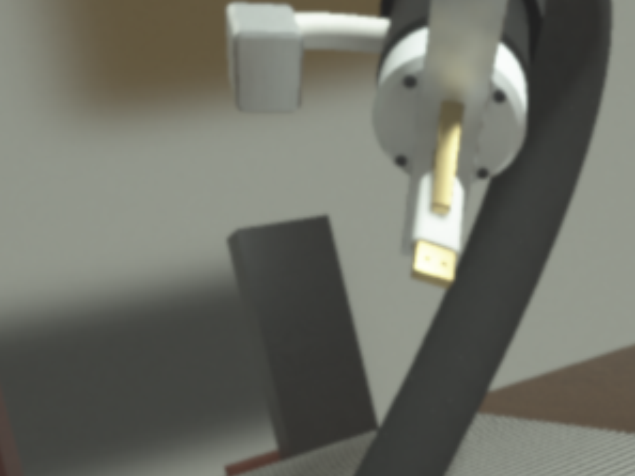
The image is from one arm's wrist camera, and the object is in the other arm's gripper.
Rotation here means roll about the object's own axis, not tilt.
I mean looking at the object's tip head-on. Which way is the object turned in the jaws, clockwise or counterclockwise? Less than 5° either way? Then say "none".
clockwise
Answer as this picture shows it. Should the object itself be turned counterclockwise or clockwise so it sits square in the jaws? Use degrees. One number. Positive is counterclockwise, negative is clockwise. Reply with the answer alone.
12.9
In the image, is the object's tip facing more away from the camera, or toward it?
toward
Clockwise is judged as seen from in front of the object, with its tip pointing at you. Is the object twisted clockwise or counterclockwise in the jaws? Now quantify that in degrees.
clockwise, 12.9°
